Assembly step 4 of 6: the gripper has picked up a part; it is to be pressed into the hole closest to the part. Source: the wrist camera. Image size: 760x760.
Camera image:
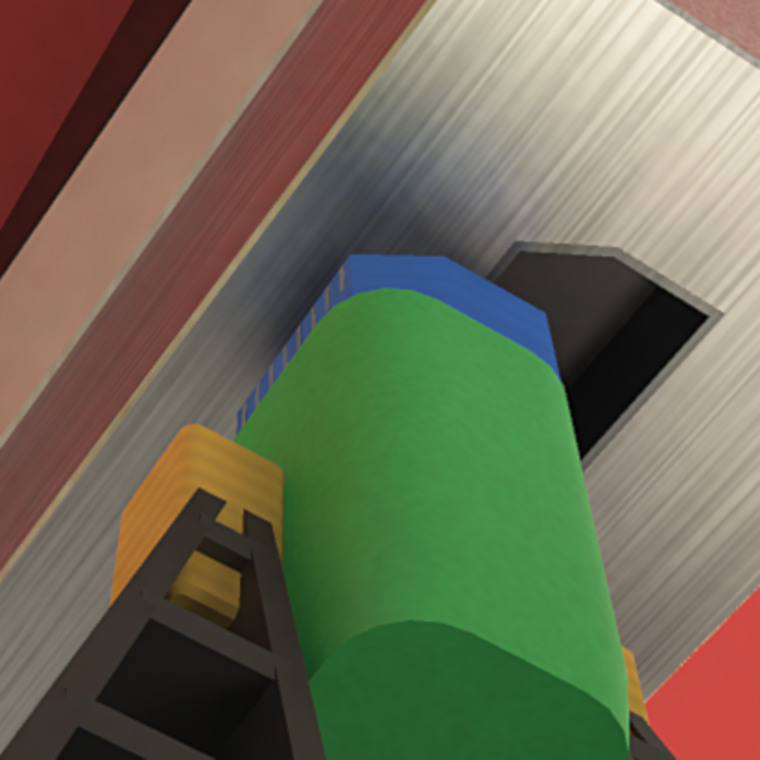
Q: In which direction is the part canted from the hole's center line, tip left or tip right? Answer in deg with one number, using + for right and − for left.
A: 0
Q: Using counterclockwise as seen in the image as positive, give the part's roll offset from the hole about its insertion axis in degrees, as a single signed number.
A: 2
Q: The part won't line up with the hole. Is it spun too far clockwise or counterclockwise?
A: It's spun 2° too far counterclockwise.
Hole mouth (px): (535, 376)
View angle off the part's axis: 31 deg
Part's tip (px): (376, 378)
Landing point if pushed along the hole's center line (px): (374, 345)
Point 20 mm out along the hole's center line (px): (565, 525)
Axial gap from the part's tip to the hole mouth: 5.0 mm
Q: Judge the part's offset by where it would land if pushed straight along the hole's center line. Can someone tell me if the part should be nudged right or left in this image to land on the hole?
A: It should be nudged right.
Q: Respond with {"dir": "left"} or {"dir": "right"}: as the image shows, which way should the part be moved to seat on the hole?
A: {"dir": "right"}
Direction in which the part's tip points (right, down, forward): [0.05, -0.45, 0.89]
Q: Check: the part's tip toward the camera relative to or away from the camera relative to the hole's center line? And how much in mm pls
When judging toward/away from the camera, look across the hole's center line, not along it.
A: Toward, 4.6 mm
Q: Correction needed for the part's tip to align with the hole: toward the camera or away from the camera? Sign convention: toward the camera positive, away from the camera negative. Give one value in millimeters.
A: -4.6
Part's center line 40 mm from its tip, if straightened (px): (399, 736)
